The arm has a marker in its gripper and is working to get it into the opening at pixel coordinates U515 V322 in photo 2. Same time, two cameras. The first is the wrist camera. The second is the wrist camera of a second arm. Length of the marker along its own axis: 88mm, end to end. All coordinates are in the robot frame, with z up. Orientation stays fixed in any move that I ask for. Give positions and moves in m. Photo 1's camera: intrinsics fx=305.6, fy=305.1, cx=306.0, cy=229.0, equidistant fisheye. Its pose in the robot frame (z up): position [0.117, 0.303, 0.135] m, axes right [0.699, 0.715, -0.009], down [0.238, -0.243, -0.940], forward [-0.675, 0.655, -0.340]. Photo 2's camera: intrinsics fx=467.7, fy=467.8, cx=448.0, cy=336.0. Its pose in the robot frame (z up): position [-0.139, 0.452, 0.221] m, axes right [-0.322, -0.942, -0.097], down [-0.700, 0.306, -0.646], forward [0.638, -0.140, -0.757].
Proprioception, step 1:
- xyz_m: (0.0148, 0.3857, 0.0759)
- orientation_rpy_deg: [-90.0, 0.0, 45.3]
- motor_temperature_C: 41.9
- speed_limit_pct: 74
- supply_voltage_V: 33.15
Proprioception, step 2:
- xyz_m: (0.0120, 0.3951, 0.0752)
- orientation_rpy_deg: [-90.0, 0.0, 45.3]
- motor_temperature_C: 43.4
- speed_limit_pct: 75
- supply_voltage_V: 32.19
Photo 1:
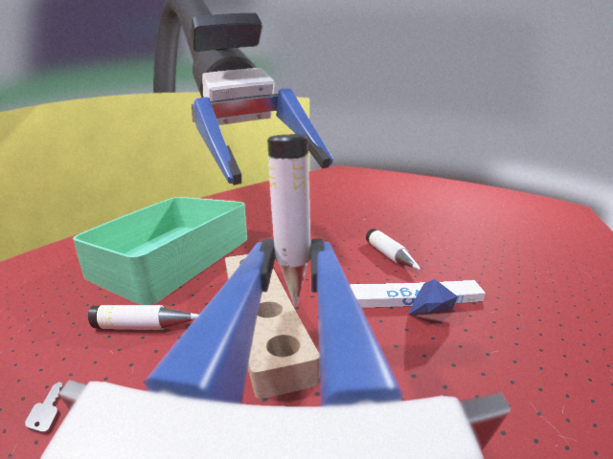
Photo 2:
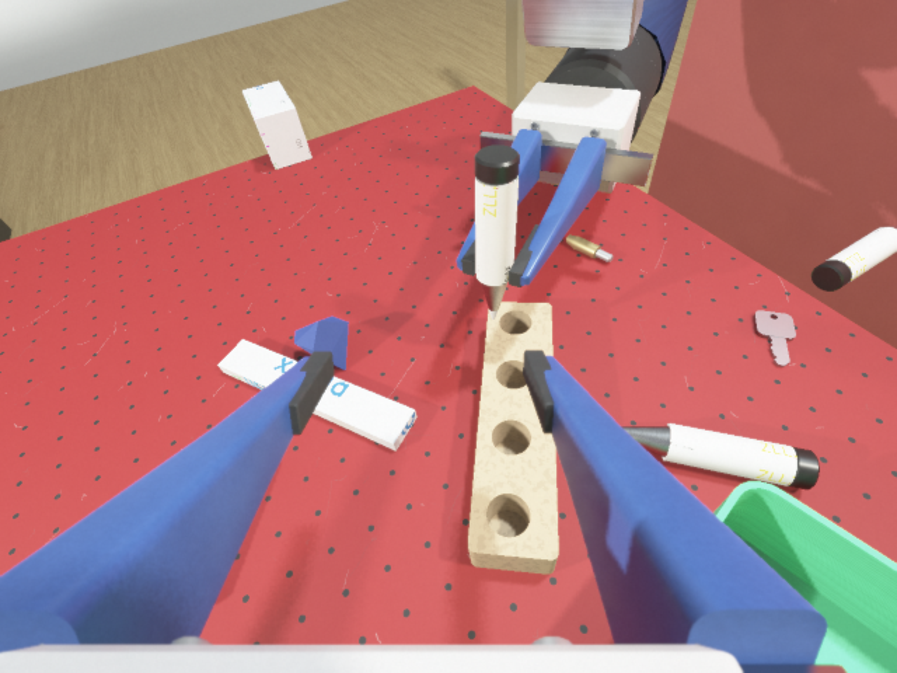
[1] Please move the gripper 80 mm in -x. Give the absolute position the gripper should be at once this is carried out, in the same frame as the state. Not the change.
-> (-0.0680, 0.3951, 0.0752)

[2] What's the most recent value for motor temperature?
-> 43.4 C

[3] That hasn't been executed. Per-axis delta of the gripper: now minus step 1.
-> (-0.0028, 0.0094, -0.0007)
